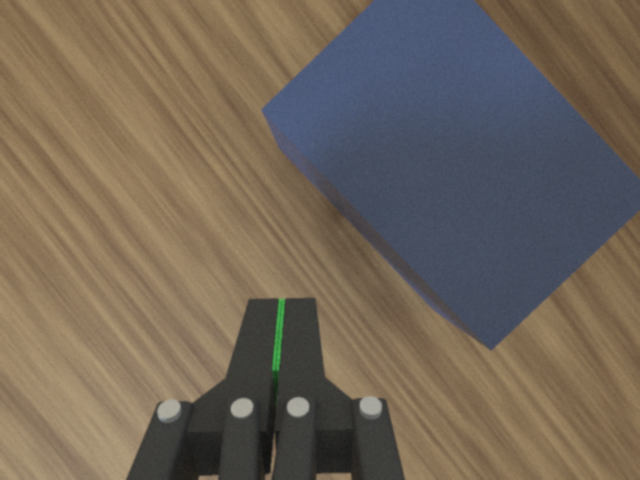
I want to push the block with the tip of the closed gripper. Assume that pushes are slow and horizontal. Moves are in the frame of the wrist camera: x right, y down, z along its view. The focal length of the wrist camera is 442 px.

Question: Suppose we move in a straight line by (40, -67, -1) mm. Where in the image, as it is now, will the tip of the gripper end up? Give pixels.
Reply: (421, 88)

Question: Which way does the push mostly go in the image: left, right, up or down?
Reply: up

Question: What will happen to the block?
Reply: It slides, and turns clockwise by about 40° (seen from above).
